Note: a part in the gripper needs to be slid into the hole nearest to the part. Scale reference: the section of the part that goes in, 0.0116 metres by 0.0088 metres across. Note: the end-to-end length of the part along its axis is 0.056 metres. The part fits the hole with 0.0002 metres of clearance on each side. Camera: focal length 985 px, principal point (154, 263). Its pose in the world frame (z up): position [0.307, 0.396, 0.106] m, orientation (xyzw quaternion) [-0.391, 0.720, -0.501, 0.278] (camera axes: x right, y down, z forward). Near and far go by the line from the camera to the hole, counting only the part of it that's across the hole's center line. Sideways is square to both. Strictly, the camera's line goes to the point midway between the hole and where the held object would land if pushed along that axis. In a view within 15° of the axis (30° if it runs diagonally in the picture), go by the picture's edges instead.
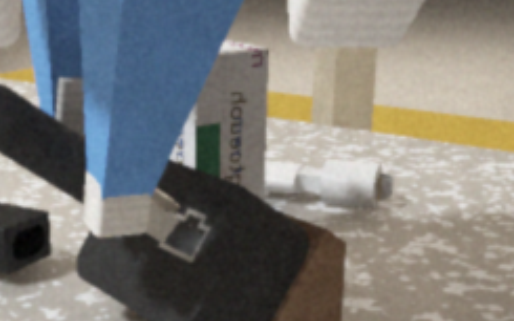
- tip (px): (162, 221)
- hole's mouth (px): (184, 237)
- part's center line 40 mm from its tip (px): (32, 137)
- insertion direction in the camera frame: [0.69, 0.39, 0.61]
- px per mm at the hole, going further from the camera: 2.6

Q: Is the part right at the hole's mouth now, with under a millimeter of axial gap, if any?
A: no
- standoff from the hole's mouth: 6 mm
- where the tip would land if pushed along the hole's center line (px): (178, 231)

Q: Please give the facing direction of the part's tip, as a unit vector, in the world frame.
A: [-0.03, -0.80, -0.60]

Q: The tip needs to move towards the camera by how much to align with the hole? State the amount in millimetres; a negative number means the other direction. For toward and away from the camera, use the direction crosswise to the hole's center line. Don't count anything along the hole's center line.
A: 3

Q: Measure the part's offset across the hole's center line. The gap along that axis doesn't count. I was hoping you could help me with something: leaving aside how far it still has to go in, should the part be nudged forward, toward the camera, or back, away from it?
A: forward

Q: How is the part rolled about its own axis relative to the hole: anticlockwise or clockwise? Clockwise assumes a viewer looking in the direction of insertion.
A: clockwise

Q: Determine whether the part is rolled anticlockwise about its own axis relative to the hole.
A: no

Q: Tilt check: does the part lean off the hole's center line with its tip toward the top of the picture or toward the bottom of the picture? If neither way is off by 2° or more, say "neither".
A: neither

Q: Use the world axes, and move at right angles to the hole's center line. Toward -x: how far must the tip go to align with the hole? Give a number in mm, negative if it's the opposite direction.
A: 3

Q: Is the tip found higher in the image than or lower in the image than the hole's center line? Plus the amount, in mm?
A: higher, 1 mm

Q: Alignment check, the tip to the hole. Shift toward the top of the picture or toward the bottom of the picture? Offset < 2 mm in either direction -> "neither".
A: neither
